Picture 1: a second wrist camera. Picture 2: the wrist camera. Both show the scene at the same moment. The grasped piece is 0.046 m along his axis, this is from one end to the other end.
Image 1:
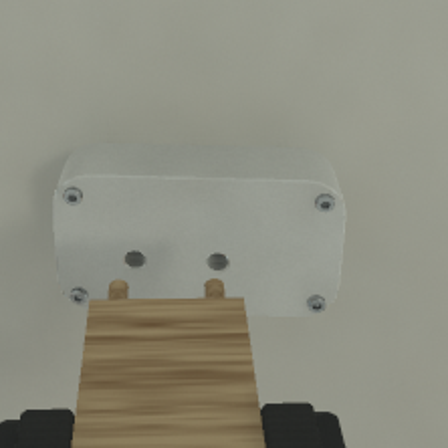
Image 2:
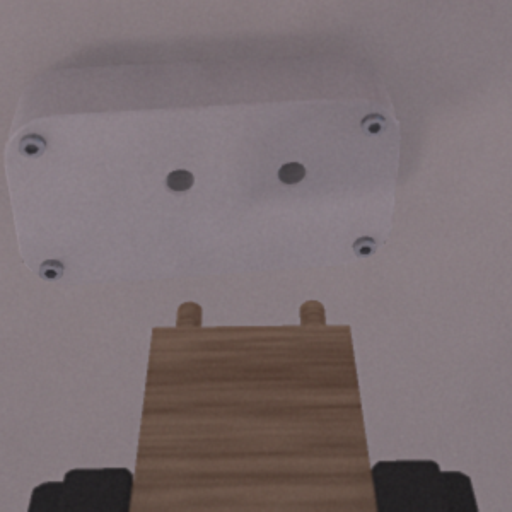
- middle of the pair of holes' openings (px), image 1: (176, 262)
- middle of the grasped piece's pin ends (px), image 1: (166, 284)
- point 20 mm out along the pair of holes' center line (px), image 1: (171, 331)
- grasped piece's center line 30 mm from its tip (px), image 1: (168, 432)
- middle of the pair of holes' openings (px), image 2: (236, 178)
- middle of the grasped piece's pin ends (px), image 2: (251, 307)
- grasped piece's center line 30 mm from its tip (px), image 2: (252, 497)
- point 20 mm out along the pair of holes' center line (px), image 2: (244, 270)
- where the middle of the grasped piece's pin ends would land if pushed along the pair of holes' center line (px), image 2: (243, 222)
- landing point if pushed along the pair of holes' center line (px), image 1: (170, 225)
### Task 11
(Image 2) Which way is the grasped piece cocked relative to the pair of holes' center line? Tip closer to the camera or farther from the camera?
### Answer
farther
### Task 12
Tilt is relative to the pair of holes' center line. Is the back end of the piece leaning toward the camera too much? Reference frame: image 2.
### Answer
Yes
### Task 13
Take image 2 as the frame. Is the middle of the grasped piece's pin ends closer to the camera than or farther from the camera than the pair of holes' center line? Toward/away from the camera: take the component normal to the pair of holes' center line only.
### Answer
farther
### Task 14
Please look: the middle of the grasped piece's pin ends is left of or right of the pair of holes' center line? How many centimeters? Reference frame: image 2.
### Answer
right, 0.06 cm
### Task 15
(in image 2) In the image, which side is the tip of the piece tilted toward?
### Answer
Right
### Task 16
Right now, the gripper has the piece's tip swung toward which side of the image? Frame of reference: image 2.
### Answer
Right
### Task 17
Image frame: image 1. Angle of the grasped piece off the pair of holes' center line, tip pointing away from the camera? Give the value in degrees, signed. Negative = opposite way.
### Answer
-3
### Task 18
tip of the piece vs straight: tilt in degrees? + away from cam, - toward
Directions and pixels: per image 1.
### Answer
-3°
